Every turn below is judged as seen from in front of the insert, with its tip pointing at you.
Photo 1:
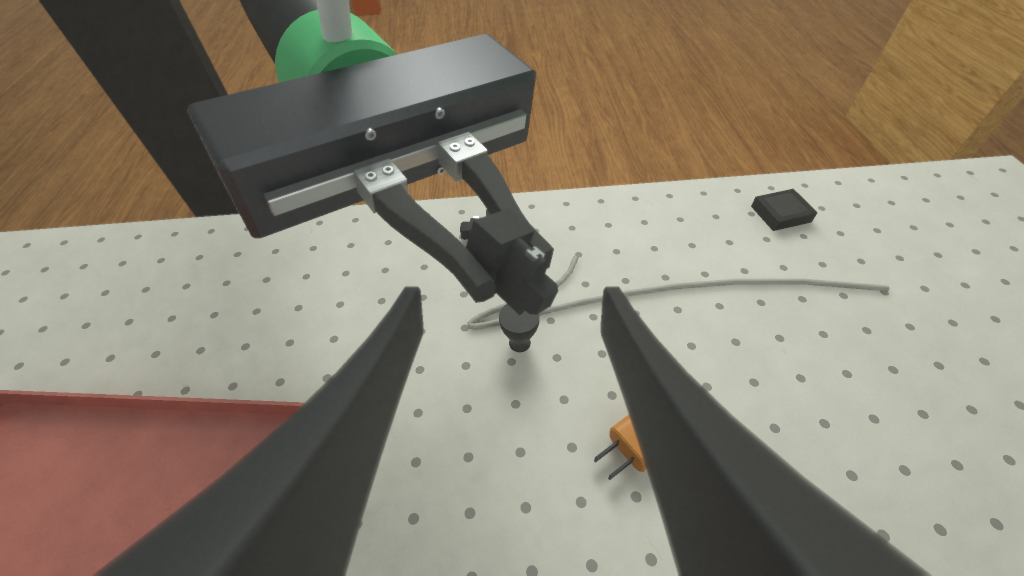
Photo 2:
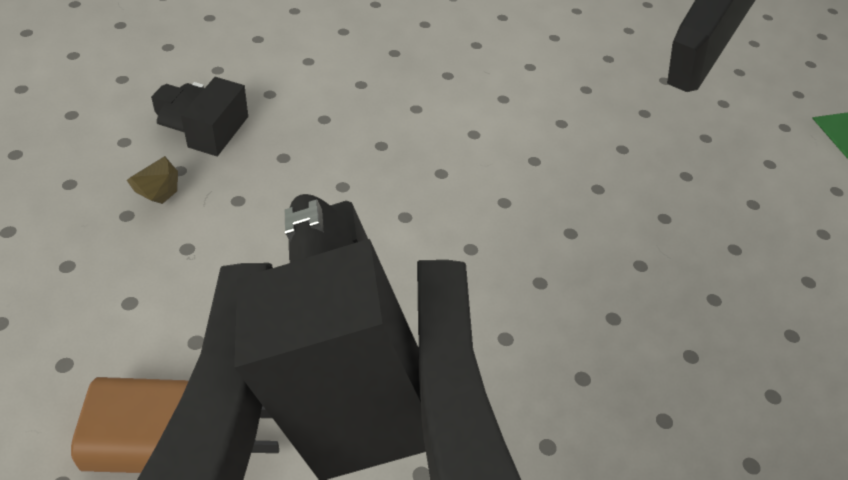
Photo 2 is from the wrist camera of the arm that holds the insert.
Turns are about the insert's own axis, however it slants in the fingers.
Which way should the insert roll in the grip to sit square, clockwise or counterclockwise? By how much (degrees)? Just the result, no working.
counterclockwise, 15°
